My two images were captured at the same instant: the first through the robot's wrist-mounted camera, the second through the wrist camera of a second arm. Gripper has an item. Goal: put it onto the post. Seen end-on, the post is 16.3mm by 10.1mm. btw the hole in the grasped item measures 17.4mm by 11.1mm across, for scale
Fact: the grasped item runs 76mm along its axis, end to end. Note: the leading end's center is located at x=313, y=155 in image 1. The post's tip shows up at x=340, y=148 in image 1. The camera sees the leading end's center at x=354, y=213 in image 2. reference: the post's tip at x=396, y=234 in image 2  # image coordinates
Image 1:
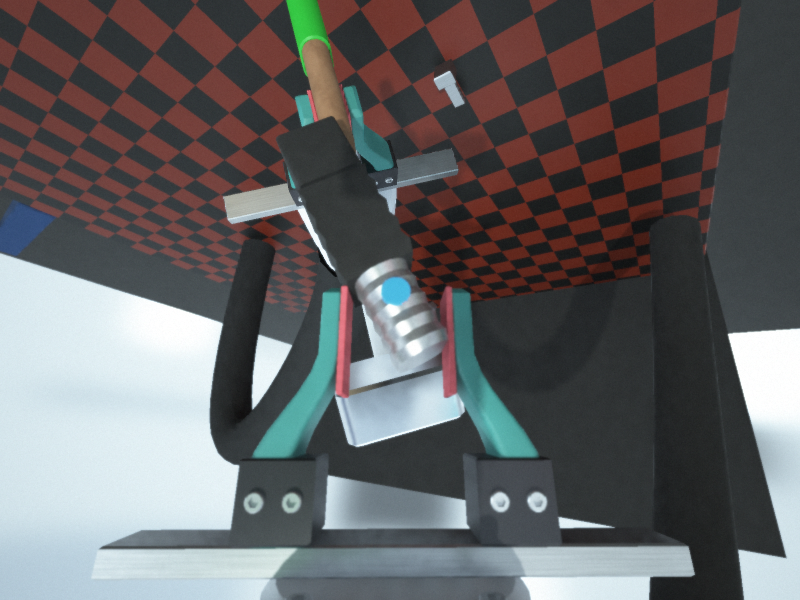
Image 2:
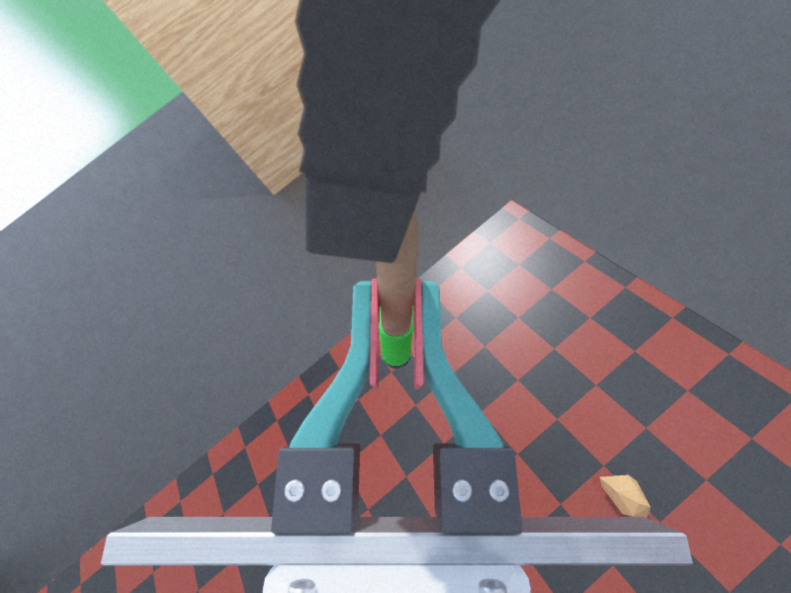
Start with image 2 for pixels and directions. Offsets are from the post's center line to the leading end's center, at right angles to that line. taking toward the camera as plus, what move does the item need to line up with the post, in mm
+4.0 mm

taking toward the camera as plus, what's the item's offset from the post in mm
-4.0 mm

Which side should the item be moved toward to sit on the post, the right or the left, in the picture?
right

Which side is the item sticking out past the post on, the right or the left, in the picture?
left

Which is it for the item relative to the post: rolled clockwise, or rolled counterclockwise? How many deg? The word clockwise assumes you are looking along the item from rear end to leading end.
0°

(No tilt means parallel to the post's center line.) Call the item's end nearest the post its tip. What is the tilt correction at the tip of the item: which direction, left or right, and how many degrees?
Right, 12°

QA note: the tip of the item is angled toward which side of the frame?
Left

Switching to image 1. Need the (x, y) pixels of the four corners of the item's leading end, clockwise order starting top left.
x=274, y=136, x=333, y=114, x=345, y=171, x=296, y=190

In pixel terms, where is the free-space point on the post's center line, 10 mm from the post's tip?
x=347, y=171

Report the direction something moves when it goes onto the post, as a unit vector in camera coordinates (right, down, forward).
[-0.26, -0.91, 0.31]

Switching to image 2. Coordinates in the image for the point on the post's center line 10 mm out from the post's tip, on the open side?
x=396, y=204

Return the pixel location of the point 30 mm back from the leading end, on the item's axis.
x=376, y=81

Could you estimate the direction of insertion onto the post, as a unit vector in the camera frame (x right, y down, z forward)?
[0.00, 0.47, 0.88]

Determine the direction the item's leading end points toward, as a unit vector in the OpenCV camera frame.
[-0.21, 0.48, 0.85]

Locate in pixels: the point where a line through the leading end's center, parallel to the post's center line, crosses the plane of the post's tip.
x=356, y=223

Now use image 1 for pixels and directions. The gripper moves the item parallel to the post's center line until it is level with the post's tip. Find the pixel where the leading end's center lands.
x=311, y=147
